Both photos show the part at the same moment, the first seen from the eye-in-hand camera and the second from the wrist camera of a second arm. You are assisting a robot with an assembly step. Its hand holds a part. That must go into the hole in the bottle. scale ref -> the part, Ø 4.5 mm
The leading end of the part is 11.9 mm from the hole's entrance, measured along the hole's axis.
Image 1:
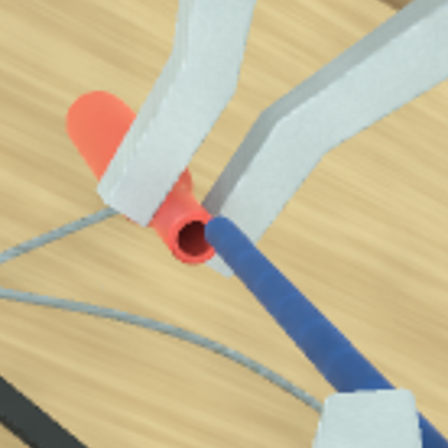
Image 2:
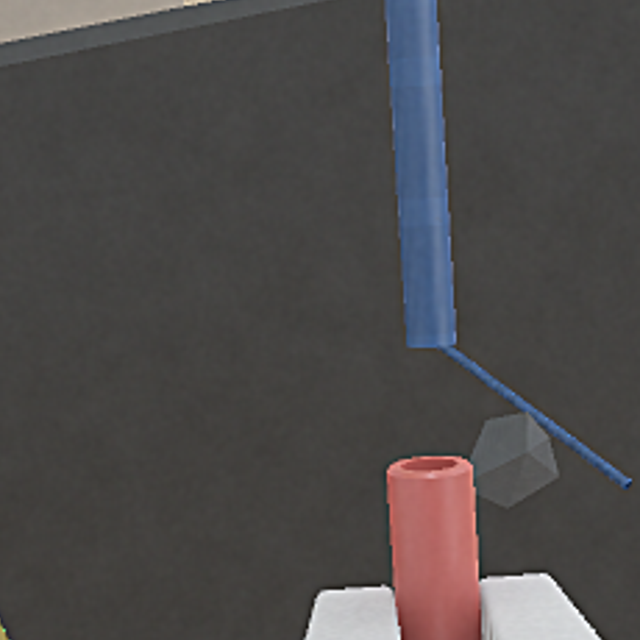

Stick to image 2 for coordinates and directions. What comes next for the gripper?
Move the part 0.0009 m to the left and 0.0035 m further from the camera. Then guide it straight in.
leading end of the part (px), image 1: (219, 231)
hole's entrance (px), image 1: (195, 238)
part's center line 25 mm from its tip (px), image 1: (254, 270)
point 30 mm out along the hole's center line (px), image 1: (233, 284)
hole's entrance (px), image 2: (429, 464)
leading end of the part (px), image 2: (431, 344)
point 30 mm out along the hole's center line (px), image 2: (409, 141)
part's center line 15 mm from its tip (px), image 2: (421, 176)
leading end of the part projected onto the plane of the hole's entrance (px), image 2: (439, 472)
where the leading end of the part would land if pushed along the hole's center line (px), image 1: (205, 216)
